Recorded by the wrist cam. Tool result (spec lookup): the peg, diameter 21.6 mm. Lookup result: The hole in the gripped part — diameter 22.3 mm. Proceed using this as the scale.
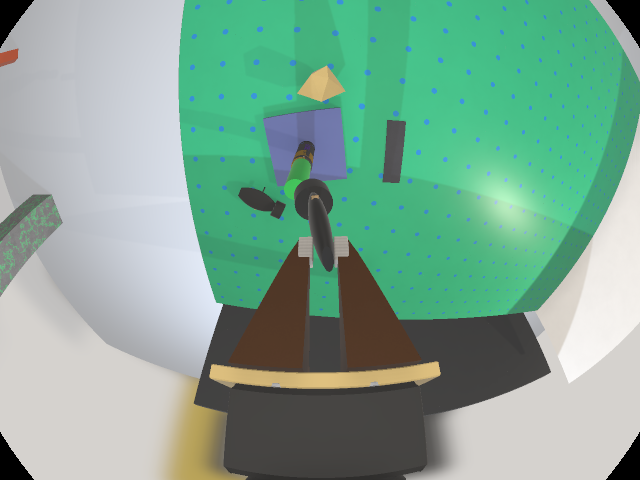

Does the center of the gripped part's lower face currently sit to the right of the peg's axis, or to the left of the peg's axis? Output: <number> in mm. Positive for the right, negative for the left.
14
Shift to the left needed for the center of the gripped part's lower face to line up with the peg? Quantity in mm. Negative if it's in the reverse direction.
14
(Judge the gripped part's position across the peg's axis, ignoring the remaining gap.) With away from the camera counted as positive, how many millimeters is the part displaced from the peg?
-12 mm
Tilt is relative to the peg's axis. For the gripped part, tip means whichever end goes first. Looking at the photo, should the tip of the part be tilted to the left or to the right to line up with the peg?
To the right.
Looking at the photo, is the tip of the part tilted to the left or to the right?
To the left.
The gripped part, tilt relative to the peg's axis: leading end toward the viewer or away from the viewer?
away
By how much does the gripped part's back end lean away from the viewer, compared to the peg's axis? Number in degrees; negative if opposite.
-4
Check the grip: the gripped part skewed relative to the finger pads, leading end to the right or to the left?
left
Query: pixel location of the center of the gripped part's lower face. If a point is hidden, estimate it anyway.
[311, 195]
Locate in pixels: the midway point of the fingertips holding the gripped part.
[323, 240]
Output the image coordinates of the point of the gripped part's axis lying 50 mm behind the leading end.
[320, 228]
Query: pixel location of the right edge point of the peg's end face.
[307, 191]
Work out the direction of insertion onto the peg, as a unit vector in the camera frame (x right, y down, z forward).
[0.02, -0.61, 0.79]
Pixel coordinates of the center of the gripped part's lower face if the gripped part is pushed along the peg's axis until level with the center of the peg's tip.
[313, 181]
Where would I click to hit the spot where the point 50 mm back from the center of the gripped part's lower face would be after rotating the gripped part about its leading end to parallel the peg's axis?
[308, 231]
